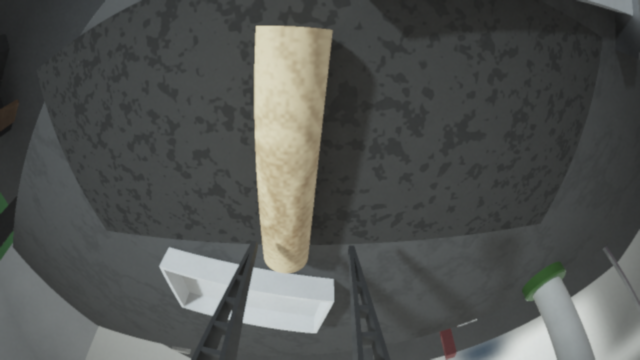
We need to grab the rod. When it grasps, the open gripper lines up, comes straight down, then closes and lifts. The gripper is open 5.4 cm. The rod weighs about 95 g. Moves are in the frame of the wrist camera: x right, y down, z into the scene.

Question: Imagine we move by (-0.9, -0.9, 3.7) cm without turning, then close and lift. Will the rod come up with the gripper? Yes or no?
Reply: Yes

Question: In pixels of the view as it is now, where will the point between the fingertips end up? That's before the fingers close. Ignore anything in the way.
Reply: (293, 220)

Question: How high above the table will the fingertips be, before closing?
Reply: 1.1 cm
